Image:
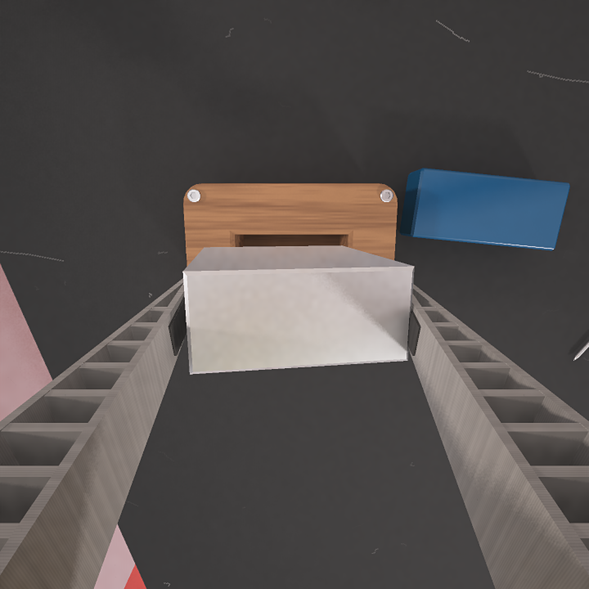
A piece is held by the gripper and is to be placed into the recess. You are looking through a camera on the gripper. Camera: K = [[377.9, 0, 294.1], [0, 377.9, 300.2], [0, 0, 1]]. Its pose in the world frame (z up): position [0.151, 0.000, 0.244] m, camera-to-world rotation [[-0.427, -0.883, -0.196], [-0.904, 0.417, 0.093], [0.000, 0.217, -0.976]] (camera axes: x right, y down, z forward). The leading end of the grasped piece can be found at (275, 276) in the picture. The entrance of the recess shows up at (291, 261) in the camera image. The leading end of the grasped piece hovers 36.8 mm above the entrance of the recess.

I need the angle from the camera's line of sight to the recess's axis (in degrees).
7 deg
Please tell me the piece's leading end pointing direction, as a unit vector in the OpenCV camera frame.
[-0.16, -0.22, 0.96]
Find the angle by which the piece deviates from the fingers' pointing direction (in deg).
20 deg
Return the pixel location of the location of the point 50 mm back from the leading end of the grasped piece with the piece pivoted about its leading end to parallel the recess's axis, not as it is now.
(265, 307)
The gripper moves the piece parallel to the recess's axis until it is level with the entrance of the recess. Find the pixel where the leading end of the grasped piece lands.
(279, 264)
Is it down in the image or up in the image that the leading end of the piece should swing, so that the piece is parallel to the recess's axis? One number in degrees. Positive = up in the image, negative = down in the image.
0
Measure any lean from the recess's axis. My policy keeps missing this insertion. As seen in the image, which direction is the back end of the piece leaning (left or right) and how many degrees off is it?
Right, 9 degrees
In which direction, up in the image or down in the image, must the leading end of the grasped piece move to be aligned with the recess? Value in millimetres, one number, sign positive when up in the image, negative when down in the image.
1
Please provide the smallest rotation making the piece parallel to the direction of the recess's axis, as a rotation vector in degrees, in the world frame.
[-8, 4, 0]
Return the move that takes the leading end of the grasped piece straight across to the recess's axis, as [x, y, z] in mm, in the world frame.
[-1.2, -5.9, 0.0]
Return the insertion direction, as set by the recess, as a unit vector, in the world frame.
[0.00, 0.00, -1.00]
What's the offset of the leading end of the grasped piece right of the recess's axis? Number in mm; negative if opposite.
-6
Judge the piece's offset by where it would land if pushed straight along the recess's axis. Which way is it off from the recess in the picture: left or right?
Left
